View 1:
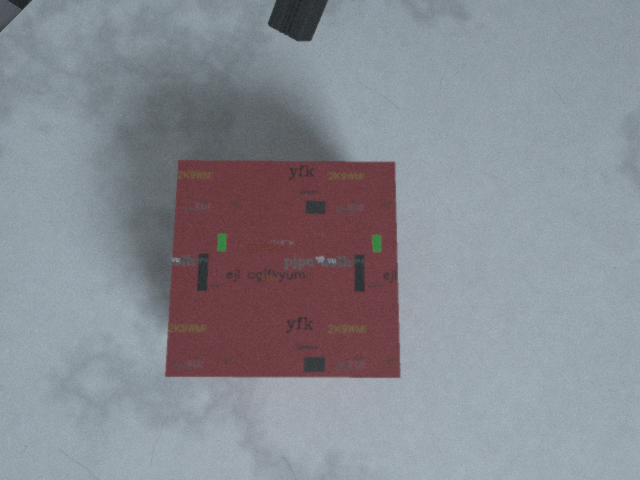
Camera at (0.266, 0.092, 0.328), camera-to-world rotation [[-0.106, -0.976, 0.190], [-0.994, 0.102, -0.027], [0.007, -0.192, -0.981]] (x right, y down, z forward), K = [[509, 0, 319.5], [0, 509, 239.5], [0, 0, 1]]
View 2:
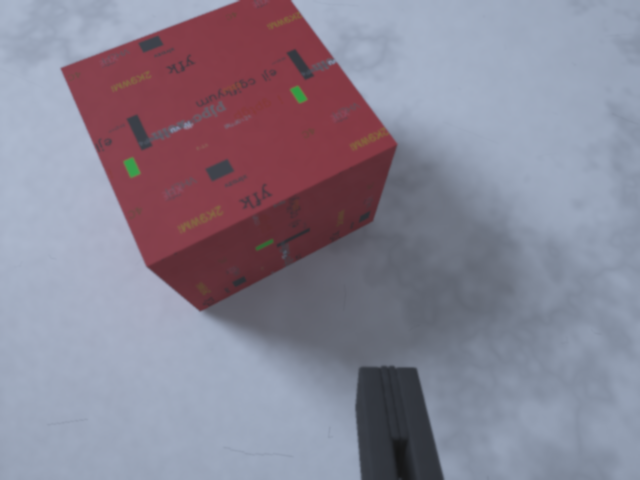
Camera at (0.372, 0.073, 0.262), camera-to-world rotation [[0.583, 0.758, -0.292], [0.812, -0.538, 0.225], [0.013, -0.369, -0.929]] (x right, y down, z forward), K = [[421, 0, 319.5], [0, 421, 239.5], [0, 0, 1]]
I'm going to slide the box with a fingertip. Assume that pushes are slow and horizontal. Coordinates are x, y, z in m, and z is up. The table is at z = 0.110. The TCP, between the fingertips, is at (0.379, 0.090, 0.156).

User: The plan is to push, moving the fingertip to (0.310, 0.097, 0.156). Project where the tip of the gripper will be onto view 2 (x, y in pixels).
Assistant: (257, 168)

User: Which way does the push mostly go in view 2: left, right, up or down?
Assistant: up

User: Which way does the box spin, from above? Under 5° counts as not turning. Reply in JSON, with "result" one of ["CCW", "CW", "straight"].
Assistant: {"result": "straight"}
